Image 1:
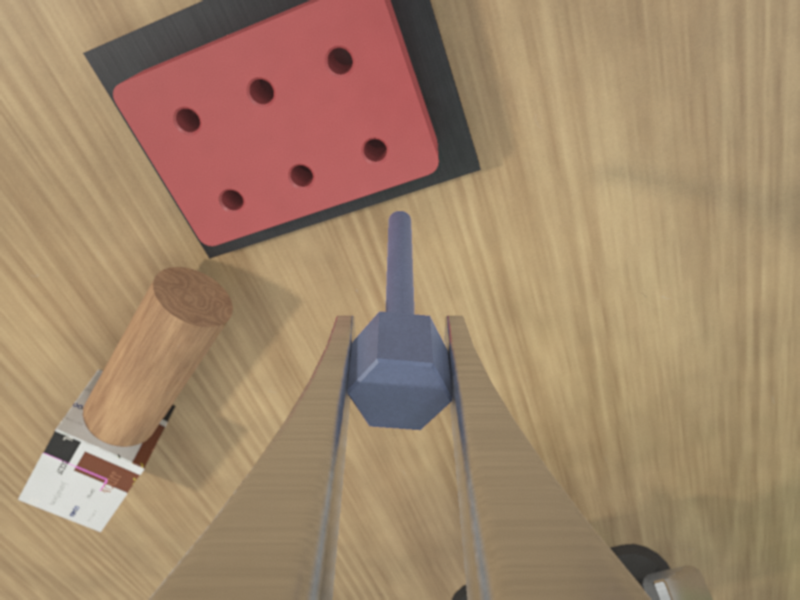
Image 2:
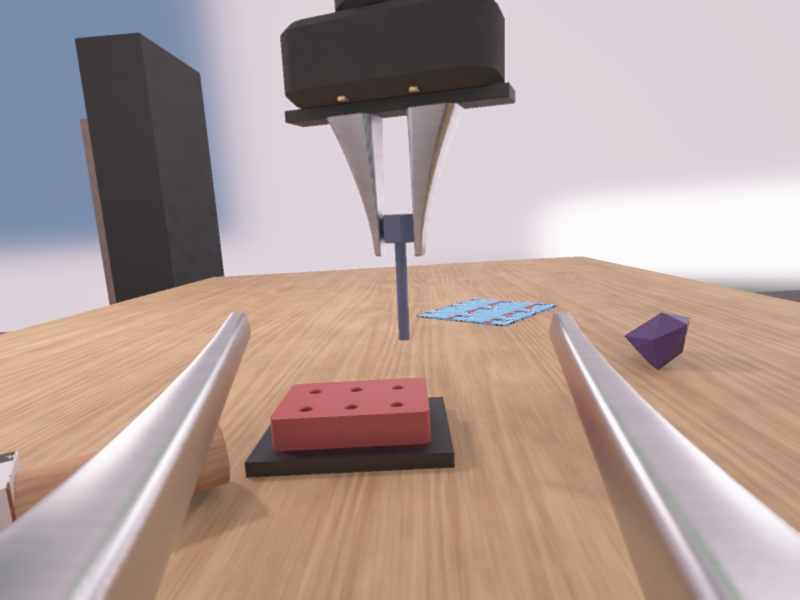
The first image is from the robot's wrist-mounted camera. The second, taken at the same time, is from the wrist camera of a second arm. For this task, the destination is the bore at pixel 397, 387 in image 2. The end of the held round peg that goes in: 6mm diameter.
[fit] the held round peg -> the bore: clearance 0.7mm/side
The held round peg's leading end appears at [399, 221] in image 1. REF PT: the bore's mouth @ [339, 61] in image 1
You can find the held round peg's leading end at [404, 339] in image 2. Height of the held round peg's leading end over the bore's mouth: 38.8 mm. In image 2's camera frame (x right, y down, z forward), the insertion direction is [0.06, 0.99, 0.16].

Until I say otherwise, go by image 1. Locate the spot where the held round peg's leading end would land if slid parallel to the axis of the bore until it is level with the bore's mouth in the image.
[403, 167]
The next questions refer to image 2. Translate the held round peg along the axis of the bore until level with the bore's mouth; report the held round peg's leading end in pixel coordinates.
[408, 409]
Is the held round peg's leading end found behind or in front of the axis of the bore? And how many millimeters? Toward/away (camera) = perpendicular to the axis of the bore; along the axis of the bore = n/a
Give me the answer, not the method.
36 mm in front
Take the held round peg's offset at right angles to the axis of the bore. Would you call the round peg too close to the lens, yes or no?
Yes
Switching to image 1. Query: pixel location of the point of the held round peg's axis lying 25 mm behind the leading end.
[399, 272]
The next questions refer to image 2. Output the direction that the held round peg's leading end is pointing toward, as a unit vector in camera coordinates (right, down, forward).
[0.04, 0.98, 0.20]
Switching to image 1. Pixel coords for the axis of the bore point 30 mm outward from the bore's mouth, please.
[325, 87]
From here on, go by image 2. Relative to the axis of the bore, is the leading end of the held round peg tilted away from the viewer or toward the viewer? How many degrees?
2° away
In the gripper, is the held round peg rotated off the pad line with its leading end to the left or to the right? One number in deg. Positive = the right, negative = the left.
0
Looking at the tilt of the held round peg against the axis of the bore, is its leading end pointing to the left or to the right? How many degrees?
1° left
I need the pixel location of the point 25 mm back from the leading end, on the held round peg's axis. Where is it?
[402, 292]
